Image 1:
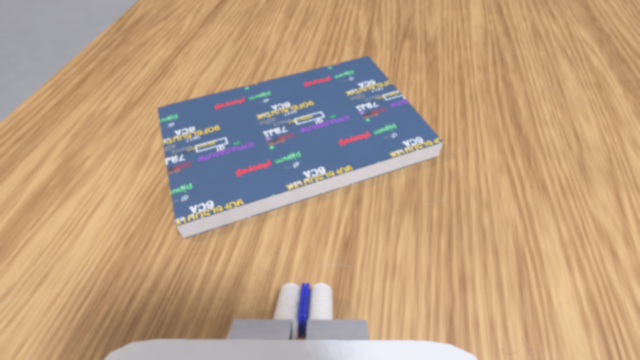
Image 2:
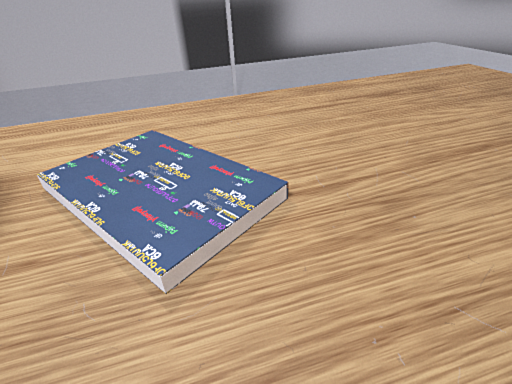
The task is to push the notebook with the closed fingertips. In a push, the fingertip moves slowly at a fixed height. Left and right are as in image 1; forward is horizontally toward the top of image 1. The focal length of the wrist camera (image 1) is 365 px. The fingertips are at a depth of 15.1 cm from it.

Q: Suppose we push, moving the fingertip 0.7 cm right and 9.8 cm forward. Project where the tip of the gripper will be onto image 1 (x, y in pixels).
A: [322, 130]

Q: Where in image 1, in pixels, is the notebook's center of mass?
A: [292, 131]

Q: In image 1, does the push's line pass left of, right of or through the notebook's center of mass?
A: Right of it

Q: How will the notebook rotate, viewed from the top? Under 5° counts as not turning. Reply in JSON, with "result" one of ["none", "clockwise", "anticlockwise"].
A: {"result": "anticlockwise"}
